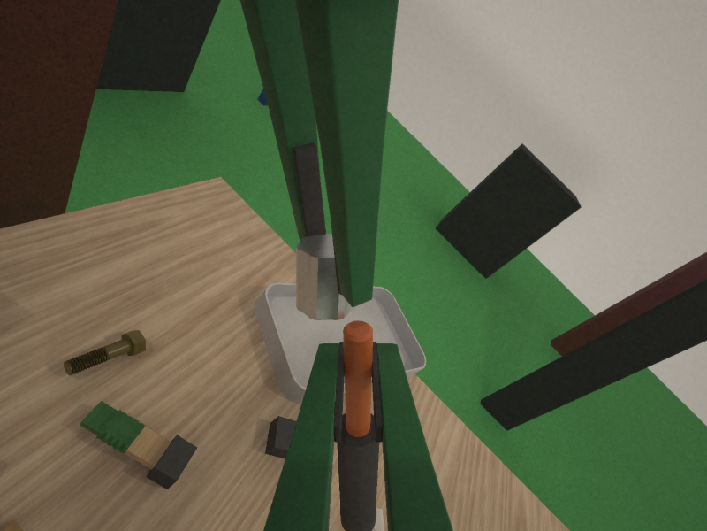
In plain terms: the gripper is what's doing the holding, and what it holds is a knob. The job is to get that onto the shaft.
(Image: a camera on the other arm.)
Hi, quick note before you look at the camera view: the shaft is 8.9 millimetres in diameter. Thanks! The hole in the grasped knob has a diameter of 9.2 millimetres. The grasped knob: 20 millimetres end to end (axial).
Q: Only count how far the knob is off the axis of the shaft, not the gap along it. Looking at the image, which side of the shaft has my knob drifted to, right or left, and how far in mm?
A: Left, 9.5 mm
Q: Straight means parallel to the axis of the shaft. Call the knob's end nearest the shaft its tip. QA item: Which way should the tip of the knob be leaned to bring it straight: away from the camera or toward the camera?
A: The tip should be leaned 8° away from the camera.
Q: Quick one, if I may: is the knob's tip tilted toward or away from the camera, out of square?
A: Toward
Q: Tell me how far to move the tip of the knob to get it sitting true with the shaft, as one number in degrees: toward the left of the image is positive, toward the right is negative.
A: -5°
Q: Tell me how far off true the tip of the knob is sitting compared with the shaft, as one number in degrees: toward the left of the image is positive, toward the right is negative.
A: 5°
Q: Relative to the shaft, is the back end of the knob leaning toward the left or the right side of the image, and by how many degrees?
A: Toward the right side, 5 degrees
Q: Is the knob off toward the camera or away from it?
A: away
